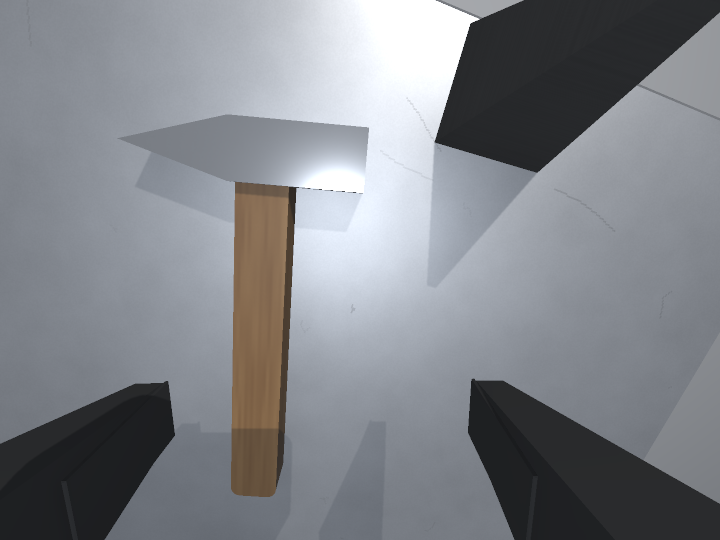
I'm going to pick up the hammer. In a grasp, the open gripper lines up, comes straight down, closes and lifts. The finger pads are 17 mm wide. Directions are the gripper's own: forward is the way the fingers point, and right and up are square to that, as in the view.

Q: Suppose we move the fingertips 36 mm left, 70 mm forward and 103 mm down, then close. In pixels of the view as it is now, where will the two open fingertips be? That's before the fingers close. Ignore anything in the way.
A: (193, 507) and (348, 505)

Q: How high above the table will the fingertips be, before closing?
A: 11 mm

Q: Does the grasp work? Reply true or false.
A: false

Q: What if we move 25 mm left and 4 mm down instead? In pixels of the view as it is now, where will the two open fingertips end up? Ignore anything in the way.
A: (82, 421) and (378, 419)

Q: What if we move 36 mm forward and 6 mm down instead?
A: (222, 366) and (438, 364)

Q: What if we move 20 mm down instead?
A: (179, 471) and (464, 468)

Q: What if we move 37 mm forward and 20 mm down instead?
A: (226, 398) and (436, 396)

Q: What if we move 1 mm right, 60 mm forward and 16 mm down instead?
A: (246, 361) and (427, 359)

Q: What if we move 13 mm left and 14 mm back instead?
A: (86, 444) and (434, 441)

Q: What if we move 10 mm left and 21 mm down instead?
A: (143, 475) and (429, 472)

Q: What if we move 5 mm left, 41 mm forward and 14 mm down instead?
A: (216, 379) and (421, 377)
